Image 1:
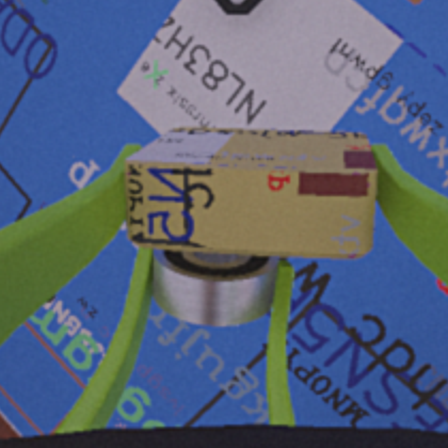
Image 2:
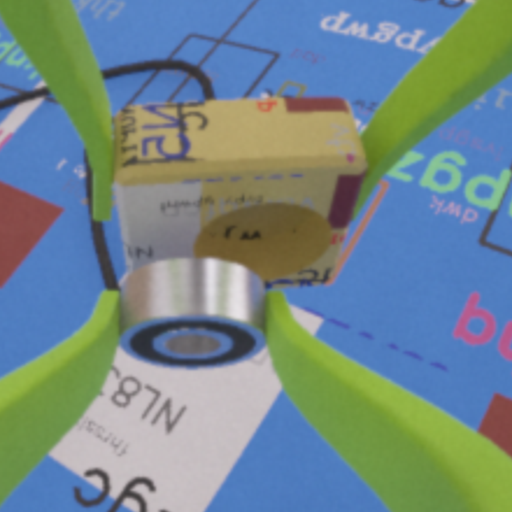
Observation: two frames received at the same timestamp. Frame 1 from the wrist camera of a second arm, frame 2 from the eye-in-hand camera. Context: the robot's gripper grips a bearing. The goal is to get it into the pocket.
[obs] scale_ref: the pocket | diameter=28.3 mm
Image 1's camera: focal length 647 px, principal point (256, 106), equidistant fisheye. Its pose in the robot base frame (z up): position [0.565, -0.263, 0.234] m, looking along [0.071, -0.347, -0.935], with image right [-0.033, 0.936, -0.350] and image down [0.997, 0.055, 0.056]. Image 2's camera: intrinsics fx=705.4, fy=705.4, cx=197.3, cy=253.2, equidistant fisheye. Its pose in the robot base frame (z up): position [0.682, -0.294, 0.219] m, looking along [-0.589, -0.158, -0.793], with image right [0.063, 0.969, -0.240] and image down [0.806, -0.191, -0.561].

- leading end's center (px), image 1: (216, 252)
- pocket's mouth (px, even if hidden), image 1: (283, 218)
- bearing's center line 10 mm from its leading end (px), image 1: (213, 292)
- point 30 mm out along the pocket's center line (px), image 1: (280, 342)
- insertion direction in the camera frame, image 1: [0.01, -0.99, -0.12]
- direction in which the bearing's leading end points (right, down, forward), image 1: [0.08, -0.98, -0.20]
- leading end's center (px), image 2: (192, 292)
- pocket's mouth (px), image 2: (263, 245)
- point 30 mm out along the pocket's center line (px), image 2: (283, 383)
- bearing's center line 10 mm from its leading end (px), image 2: (192, 340)
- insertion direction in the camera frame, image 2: [-0.08, -0.84, 0.54]
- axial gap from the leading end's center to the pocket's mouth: 9.2 mm
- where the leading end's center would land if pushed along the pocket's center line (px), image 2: (189, 252)
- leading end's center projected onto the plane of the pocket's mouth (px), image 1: (216, 213)

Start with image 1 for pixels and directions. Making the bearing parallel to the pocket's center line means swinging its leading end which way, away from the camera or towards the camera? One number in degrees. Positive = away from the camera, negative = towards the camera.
+4

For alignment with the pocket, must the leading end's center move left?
no

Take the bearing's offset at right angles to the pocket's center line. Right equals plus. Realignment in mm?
14.6 mm

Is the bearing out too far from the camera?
Yes

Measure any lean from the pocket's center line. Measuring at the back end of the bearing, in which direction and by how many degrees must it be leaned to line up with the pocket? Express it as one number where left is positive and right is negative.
-4°

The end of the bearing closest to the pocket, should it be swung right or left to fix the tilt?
It should be swung left.
